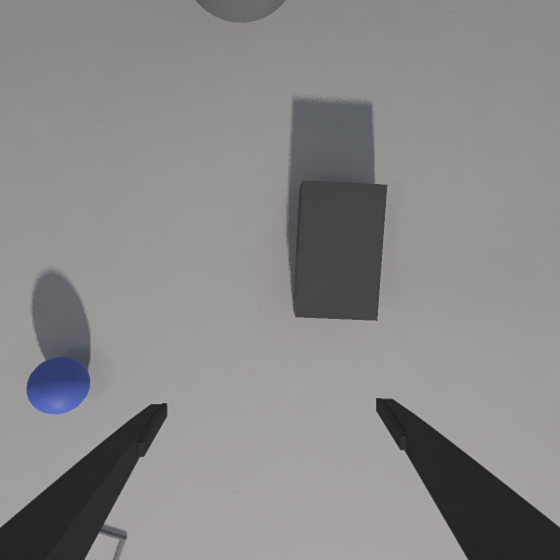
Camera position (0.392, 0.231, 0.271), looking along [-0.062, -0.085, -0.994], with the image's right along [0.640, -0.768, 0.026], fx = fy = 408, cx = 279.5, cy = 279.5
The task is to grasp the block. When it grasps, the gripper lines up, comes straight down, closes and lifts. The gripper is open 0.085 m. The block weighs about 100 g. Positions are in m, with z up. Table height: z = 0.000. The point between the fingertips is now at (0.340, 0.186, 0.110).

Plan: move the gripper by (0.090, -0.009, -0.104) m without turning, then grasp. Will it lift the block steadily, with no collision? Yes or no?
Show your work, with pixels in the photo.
Open fingertips: (305, 246) and (435, 244)
Their height above the table: 0.006 m
Way in: a finger hits the block at (305, 243).
Answer: No
